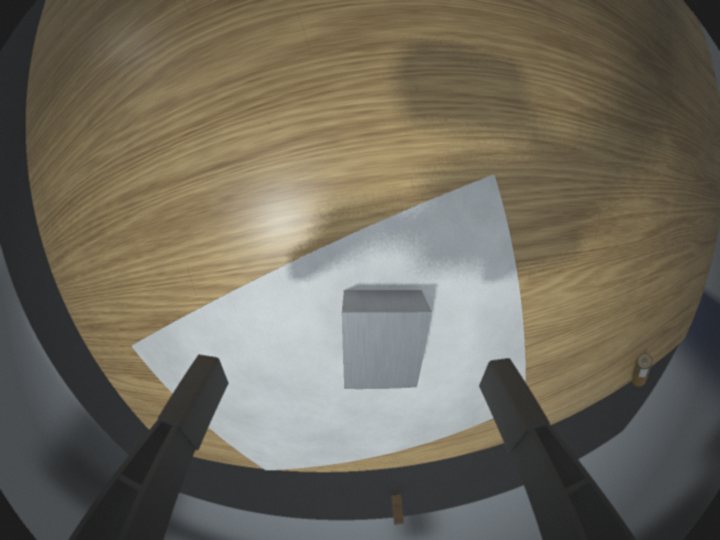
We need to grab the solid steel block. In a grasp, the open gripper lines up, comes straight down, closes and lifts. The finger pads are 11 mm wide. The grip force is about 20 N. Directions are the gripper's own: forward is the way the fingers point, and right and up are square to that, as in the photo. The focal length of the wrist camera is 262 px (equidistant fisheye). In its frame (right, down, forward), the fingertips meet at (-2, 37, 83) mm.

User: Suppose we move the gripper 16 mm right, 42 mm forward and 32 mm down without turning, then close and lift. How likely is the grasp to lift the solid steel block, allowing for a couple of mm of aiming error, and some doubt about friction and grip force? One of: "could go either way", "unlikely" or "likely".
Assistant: unlikely

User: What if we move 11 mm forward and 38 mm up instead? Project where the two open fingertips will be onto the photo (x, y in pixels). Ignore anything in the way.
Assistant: (213, 262) and (496, 266)

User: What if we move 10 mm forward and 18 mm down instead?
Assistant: (244, 384) and (463, 387)

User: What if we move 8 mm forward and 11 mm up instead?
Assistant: (225, 335) and (483, 338)

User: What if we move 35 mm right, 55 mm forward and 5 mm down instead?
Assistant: (330, 308) and (495, 307)
